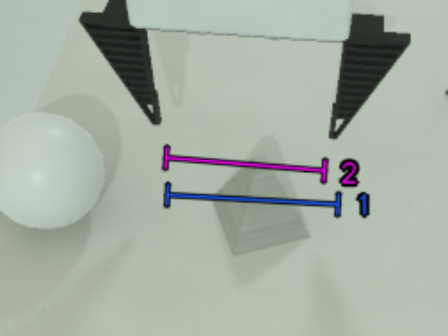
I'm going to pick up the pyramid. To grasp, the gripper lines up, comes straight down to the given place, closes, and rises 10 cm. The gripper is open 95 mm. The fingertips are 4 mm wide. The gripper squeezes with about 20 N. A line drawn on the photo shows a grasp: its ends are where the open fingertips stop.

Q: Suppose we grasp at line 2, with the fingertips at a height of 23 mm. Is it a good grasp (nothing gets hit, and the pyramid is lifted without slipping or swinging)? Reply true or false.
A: false
